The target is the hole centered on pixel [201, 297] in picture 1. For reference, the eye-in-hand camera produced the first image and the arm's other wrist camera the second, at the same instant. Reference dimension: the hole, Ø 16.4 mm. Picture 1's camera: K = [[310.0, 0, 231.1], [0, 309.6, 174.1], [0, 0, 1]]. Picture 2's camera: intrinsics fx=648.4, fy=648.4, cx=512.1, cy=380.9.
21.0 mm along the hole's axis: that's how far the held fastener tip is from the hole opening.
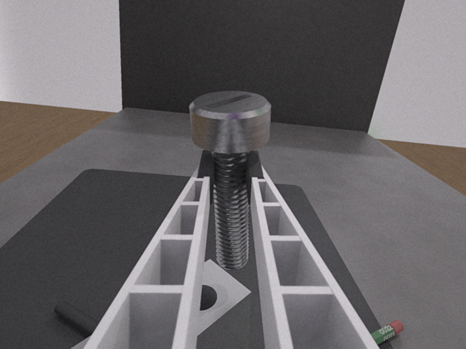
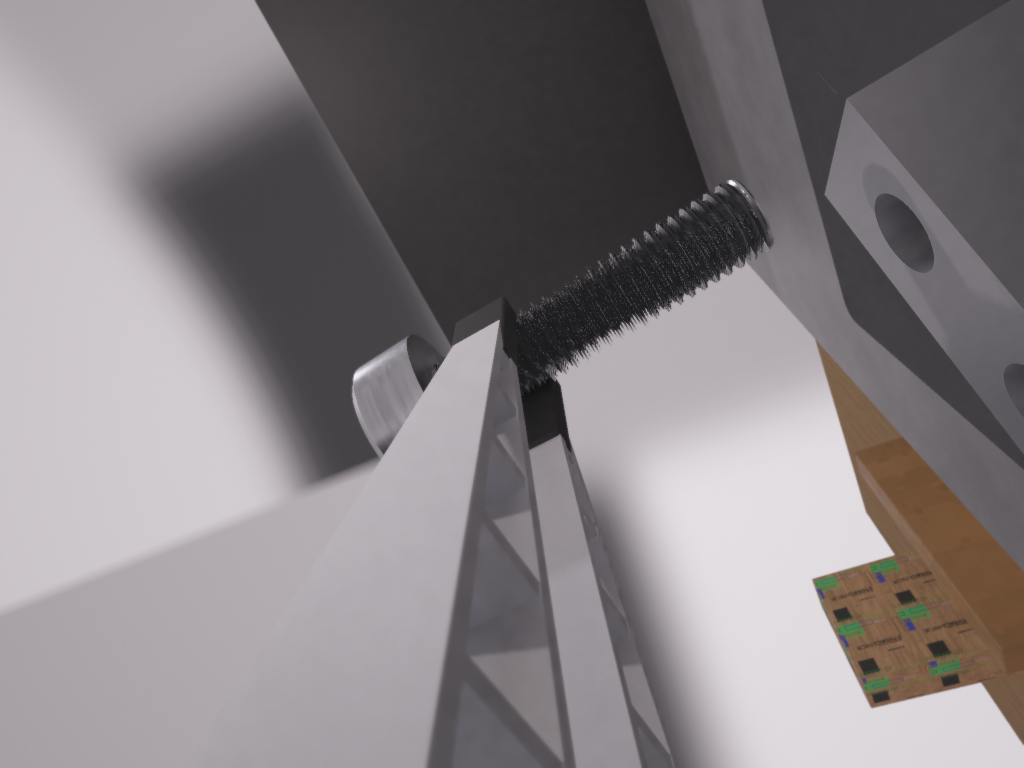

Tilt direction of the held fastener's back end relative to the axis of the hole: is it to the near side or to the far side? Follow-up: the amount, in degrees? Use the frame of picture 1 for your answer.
near side, 2°
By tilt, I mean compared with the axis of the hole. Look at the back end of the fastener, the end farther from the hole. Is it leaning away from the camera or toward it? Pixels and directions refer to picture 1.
Toward it
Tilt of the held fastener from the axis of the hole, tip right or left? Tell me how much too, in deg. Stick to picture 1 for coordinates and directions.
right, 1°
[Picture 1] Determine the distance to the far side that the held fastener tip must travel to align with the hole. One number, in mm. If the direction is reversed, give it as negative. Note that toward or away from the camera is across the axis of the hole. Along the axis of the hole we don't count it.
-5
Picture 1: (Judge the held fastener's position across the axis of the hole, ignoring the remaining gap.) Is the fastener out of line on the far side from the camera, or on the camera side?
On the far side from the camera, 5 mm.
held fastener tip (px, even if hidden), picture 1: (232, 259)
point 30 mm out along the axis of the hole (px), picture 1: (198, 253)
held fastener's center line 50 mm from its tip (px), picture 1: (231, 173)
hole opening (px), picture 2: (903, 233)
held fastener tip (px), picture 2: (751, 213)
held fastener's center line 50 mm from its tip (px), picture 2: (523, 354)
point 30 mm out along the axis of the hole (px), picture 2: (750, 317)
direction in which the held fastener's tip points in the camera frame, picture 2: [0.84, -0.51, -0.16]
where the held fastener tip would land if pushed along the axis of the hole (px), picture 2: (858, 150)
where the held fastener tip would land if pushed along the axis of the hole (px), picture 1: (232, 288)
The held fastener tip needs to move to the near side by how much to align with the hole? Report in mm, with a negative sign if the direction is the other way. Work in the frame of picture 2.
-2
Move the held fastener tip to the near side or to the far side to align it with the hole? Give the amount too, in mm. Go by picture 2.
far side, 2 mm
